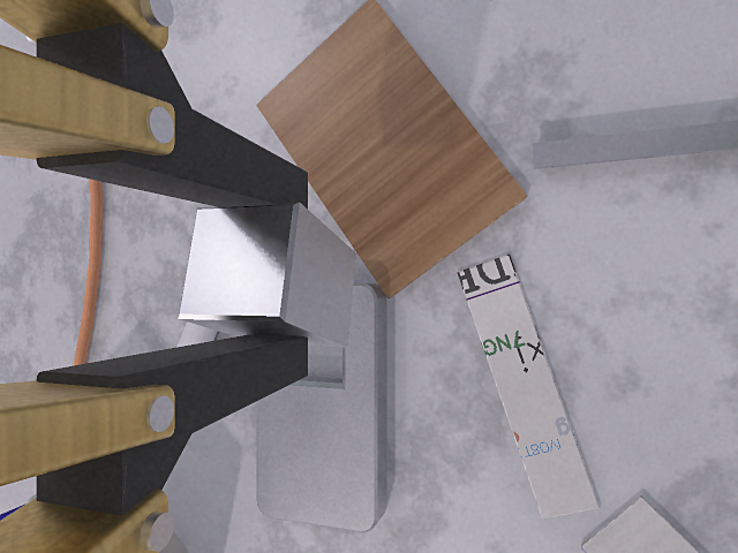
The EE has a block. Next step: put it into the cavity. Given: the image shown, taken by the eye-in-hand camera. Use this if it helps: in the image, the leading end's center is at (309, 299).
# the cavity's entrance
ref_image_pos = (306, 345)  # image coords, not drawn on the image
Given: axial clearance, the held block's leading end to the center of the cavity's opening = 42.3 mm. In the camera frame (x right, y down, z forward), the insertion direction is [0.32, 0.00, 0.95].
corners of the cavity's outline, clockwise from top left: (273, 307), (340, 308), (340, 384), (273, 379)
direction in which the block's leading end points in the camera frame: [0.31, 0.26, 0.92]
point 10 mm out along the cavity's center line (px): (293, 348)
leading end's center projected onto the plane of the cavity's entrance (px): (365, 295)

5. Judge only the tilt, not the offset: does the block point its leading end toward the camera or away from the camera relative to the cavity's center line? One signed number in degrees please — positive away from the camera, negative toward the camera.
+3

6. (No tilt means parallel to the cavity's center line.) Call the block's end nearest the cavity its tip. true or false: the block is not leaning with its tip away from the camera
false

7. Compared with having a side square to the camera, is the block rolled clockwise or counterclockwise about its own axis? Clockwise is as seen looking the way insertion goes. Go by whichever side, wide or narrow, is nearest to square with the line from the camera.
counterclockwise

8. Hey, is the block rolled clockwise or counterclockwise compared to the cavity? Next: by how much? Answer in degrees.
0°

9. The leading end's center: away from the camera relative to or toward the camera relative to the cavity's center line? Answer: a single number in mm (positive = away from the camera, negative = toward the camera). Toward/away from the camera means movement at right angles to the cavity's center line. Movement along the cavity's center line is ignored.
-23.8

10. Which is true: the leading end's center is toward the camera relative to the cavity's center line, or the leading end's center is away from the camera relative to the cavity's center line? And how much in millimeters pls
toward, 23.8 mm

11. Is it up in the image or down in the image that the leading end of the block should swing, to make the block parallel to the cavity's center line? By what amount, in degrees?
up, 15°

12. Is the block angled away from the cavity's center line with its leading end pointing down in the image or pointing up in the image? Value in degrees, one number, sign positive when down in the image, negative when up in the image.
+15
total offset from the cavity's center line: 27.0 mm
